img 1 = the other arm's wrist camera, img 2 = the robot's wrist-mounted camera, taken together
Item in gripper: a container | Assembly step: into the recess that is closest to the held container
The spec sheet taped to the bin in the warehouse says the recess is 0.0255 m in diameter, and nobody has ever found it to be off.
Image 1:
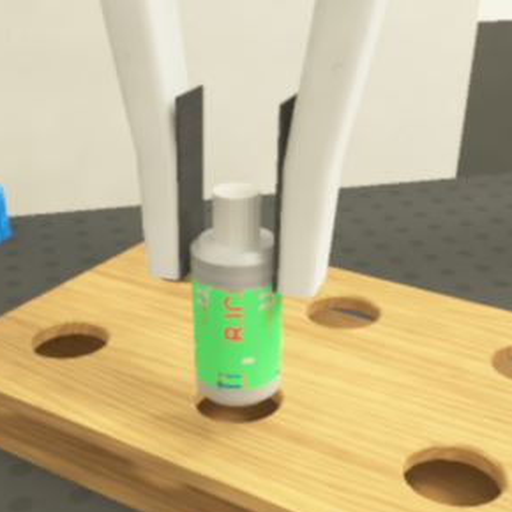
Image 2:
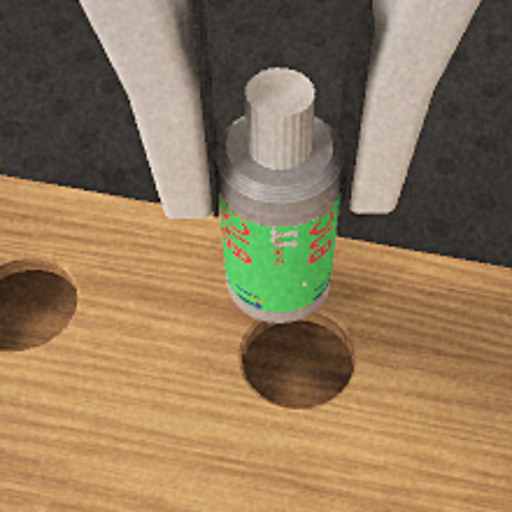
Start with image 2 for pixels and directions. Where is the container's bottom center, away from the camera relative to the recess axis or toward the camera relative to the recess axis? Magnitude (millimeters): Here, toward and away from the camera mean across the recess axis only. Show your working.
Image 2: bottom at (278, 284), recess at (298, 355)
Image 1: bottom at (237, 387), recess at (237, 397)
Let g be the gap along the axis, d the offset away from image 2's camera, and s the offset to the right in image 2
s ≈ -4.9 mm
In image 2 it looks 15.4 mm out along the axis: 0.5 g + 0.87 d + 0.02 s = 15.4
In image 1 it looks 2.7 mm out along the axis: 0.84 g - 0.5 d + 0.21 s = 2.7
Solving: g = 11.2 mm, d = 11.4 mm
Answer: 11.4 mm away
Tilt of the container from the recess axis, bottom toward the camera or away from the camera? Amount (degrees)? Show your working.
If it were straight, the container would be seen about 35° from end-on
It's seen about 35° from end-on
Its tail end leans 35 - 35 = 0°
Answer: 0 deg
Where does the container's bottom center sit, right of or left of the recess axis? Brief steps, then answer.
Bottom at (278, 284), recess at (298, 355)
Gap along the axis ≈ 11.2 mm
Pushed straight in, it lands at (278, 312)
Its miss has a component of 21.5 px left
Scale that way ≈ 4.39 px/mm
Offset = 21.5 / 4.39 = 4.9 mm
Answer: Left
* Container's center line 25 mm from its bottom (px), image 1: (237, 303)
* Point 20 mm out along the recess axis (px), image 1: (237, 336)
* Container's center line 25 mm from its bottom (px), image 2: (279, 209)
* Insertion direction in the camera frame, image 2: [-0.03, 0.51, 0.86]
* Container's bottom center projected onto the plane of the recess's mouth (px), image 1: (237, 421)
